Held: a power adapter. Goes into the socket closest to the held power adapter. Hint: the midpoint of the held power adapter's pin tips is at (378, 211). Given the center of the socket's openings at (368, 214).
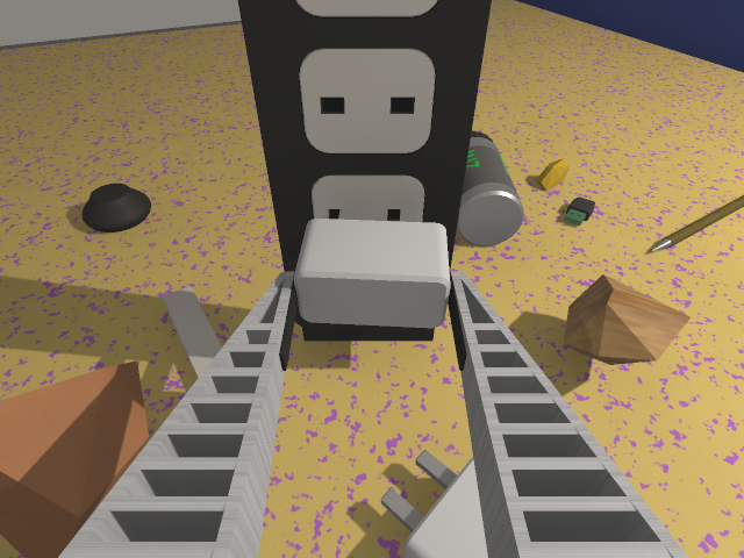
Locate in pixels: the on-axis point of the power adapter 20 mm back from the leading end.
(375, 248)
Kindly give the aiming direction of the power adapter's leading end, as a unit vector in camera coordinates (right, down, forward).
[0.06, -0.72, 0.69]
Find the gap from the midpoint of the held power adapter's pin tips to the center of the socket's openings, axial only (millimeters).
1.1
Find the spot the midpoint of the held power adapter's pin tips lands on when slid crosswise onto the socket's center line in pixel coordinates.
(368, 216)
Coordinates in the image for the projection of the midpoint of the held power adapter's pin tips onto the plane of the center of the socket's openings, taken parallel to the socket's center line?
(378, 210)
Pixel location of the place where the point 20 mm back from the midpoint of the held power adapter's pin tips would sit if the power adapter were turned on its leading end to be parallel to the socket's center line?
(379, 245)
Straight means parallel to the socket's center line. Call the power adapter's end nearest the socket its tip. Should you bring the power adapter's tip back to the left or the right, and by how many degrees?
The left, 4°
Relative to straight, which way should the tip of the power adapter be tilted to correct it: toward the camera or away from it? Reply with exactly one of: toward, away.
away
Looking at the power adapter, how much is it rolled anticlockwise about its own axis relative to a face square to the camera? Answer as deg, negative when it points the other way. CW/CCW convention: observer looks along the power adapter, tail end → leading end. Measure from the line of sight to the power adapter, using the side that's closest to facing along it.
3
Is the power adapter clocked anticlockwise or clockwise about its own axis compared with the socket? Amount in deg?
0°
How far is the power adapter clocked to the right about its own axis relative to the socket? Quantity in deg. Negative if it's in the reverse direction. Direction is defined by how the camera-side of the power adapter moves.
0
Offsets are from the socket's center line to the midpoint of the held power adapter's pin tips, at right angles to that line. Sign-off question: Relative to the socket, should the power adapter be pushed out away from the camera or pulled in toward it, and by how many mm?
Out away from the camera, 2.1 mm
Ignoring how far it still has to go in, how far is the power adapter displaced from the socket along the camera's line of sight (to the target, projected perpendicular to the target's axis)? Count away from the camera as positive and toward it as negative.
-2.1 mm
